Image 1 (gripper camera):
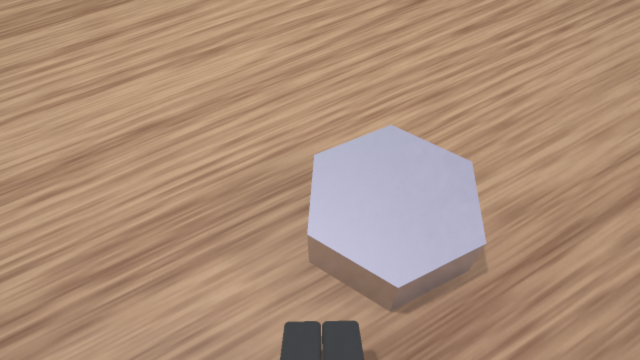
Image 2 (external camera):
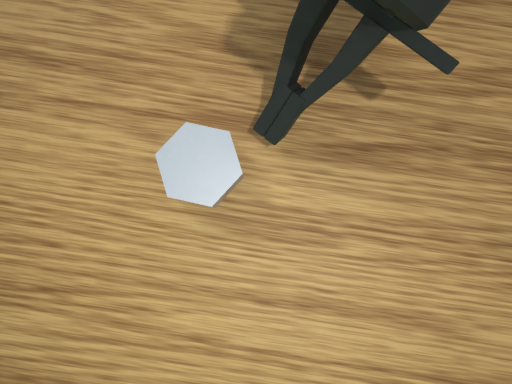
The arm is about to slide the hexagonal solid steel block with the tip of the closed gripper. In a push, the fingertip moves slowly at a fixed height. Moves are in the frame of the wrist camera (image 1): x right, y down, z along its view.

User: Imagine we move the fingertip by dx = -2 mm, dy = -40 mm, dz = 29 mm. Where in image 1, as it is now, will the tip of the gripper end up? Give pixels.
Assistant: (315, 184)

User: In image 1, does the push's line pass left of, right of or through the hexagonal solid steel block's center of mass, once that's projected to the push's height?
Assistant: Left of it

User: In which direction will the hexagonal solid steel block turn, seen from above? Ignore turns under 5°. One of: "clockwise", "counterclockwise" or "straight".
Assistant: clockwise
